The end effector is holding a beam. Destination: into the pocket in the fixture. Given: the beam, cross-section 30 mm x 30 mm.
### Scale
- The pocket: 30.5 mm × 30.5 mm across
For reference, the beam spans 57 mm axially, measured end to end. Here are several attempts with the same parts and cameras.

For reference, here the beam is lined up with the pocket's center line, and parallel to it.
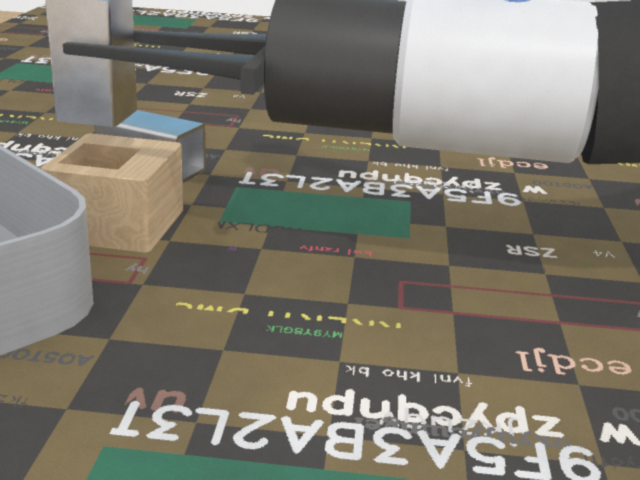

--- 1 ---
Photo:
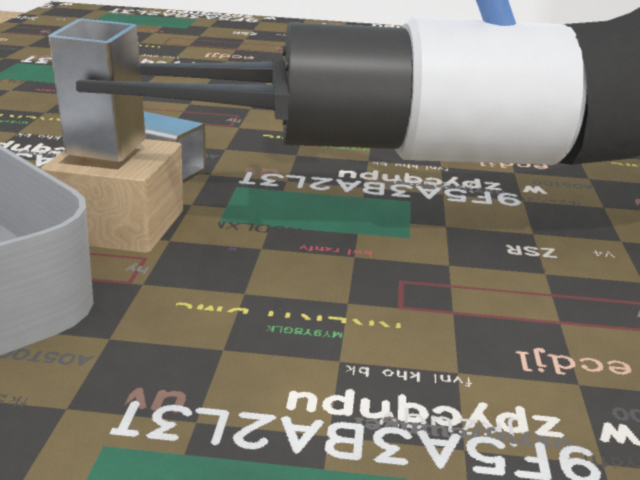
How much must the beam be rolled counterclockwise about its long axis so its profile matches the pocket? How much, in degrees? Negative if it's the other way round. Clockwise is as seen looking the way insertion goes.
+4
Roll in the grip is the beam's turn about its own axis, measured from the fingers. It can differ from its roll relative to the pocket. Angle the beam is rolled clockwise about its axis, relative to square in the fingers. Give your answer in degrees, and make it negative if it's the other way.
+18
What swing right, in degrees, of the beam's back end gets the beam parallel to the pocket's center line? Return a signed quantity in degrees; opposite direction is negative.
+2
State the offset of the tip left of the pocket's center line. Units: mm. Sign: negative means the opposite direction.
-3.1
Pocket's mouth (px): (100, 155)

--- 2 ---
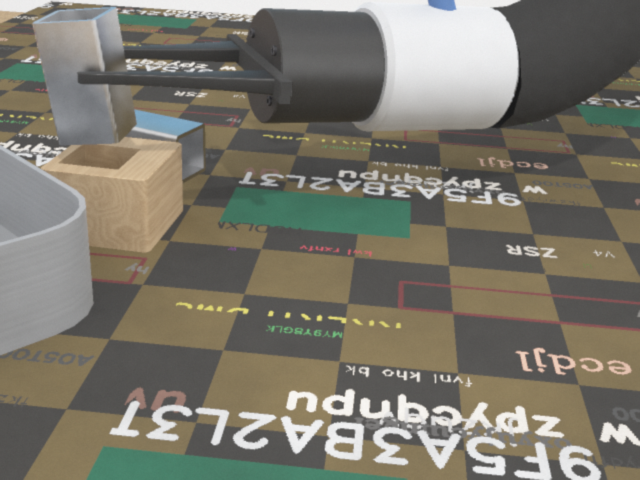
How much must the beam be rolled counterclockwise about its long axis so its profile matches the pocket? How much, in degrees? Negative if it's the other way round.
-3
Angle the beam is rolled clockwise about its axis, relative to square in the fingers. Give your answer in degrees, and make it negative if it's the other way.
+29
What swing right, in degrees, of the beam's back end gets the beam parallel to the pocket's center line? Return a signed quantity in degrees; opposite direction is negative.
+7
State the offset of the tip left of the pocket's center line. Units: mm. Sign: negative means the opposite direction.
0.0
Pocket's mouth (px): (100, 155)

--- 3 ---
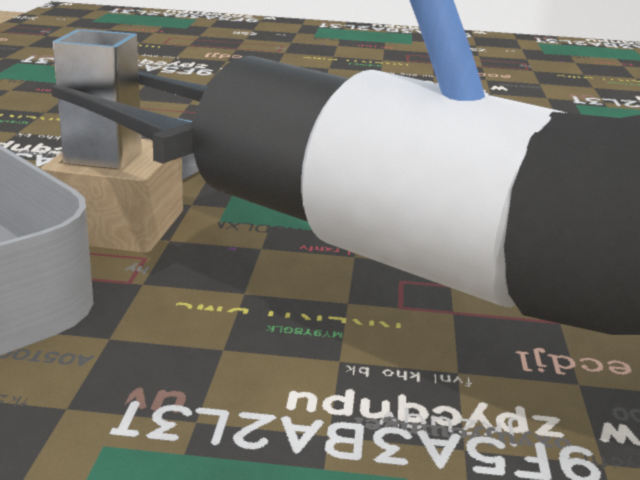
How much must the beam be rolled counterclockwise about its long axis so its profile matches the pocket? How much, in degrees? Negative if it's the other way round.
-2
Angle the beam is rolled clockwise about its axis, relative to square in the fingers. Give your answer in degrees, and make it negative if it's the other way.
-28
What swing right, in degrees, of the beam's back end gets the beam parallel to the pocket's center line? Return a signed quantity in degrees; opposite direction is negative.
0
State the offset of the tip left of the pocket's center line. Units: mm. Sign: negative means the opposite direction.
-1.5
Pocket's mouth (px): (100, 155)
